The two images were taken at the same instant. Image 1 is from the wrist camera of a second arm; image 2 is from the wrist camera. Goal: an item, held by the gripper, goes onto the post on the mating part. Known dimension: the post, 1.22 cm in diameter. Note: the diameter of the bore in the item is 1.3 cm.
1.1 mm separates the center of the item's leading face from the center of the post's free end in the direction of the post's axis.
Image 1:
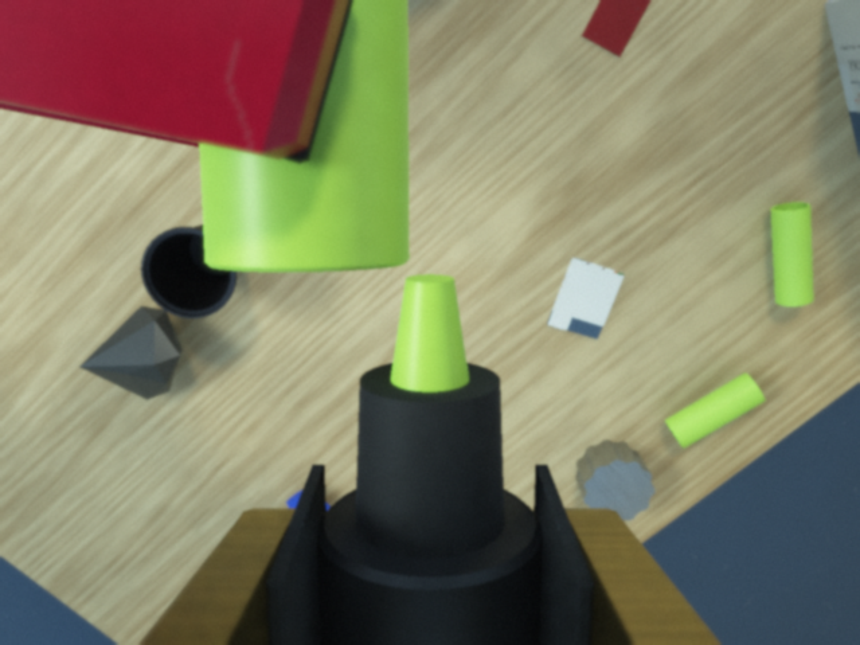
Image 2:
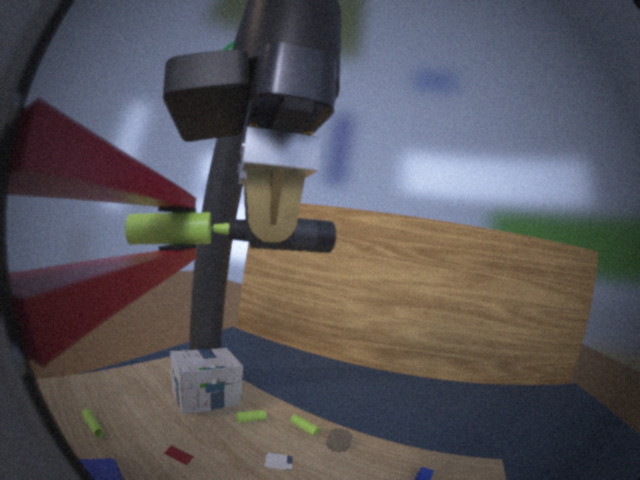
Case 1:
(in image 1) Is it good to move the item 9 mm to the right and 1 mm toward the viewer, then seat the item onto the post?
Not yet. Swing the item's tail end 4° toward the viewer, pivoting on its leading end. Then make that move, and guide it straight on.
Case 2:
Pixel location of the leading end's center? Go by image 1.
(309, 263)
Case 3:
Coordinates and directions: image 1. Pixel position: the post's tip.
(430, 278)
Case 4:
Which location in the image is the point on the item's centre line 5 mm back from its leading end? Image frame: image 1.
(307, 196)
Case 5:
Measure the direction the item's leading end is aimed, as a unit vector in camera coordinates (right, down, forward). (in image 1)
[0.00, 0.99, 0.16]
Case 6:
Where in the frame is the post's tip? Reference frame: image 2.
(213, 228)
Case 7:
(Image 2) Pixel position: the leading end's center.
(210, 228)
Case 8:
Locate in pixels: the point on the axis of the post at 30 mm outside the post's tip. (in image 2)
(159, 224)
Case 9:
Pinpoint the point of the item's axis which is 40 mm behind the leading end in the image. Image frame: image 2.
(133, 229)
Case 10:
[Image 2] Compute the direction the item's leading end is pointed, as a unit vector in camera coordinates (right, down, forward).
[0.94, -0.01, 0.34]
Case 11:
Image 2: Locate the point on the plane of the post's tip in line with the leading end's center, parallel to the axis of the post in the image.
(212, 228)
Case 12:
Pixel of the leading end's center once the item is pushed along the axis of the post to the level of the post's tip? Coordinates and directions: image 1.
(310, 278)
